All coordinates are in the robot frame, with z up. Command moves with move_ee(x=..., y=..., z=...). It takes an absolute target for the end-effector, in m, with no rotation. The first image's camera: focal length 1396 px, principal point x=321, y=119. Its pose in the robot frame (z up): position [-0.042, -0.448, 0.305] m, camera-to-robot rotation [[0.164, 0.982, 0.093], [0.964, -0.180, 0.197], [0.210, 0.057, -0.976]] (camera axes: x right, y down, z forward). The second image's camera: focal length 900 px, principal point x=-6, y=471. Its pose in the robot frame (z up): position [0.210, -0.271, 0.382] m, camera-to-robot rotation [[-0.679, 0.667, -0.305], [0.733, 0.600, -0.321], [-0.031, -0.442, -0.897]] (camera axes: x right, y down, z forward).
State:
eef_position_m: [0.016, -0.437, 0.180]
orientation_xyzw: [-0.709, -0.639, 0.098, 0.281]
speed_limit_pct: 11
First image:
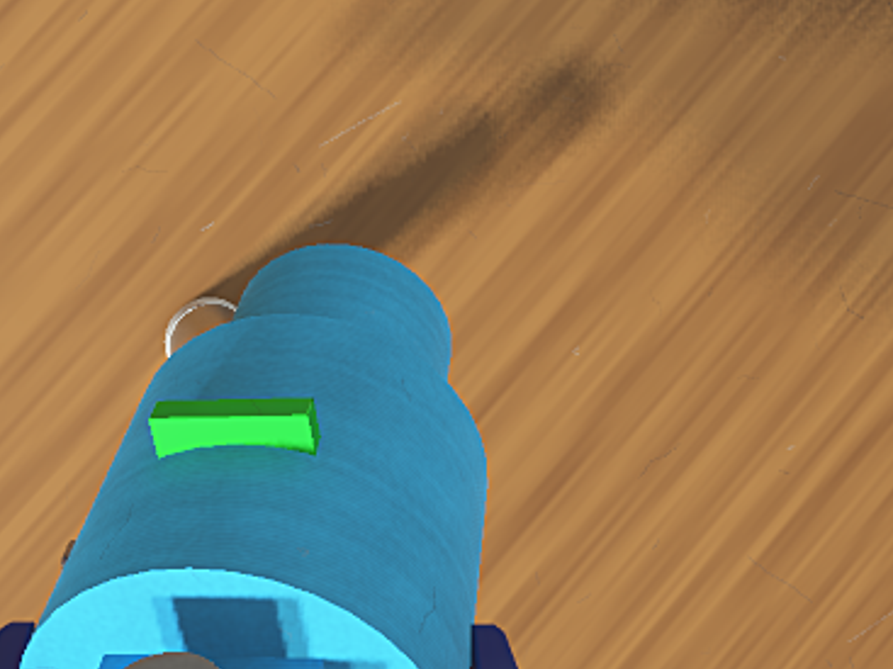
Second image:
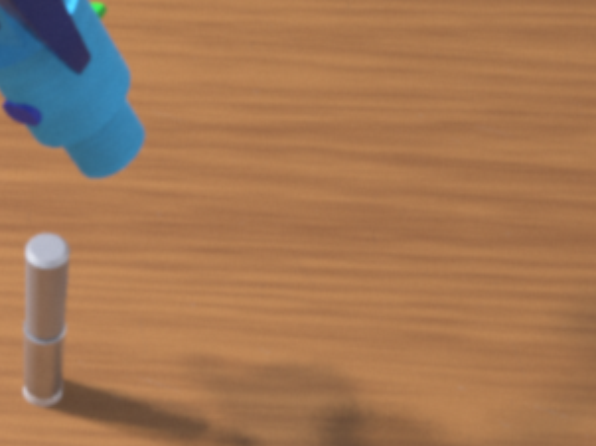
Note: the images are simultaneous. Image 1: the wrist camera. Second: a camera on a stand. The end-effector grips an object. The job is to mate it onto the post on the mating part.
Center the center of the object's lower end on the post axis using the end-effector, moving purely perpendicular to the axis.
move_ee(x=0.046, y=-0.441, z=0.180)
